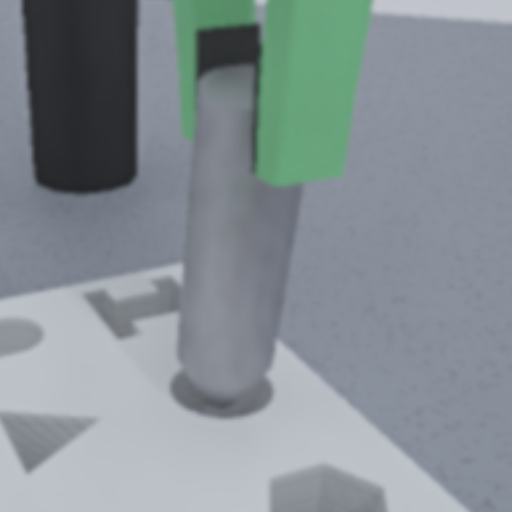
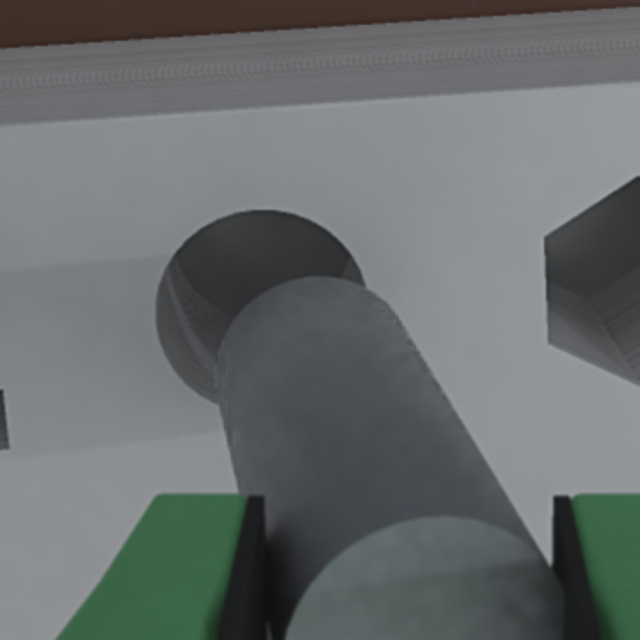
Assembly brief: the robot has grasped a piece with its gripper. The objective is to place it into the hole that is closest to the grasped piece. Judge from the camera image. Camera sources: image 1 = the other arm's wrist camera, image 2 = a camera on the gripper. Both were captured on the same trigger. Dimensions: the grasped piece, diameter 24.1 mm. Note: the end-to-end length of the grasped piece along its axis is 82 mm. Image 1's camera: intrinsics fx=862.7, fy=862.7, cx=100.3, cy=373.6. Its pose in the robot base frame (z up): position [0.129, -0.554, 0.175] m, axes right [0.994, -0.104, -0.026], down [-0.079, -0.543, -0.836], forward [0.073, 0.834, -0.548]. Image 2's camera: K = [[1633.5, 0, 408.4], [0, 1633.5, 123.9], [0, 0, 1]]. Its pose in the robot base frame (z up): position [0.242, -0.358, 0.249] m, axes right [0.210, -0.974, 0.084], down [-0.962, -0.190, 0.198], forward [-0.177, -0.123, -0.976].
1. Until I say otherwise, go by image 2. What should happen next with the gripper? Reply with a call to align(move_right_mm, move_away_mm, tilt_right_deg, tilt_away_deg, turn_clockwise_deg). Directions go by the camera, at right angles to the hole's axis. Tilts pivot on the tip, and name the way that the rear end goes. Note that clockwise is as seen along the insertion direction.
align(-4.7, -2.9, -6, 0, 0)

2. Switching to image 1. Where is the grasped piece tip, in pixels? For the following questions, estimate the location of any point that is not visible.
(219, 397)

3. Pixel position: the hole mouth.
(221, 388)

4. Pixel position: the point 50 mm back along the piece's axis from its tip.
(240, 227)

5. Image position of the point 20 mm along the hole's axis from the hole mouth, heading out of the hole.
(225, 322)

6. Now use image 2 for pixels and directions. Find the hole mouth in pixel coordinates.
(262, 312)

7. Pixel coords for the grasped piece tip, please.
(299, 334)

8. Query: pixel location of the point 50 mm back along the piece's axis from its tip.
(364, 494)

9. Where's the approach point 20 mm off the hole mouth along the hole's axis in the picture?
(262, 366)

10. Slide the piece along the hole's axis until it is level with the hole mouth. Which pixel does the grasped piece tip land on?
(299, 333)

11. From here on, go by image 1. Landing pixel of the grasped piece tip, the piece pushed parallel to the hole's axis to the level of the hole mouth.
(219, 399)

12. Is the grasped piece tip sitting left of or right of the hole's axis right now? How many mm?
Left, 0.4 mm
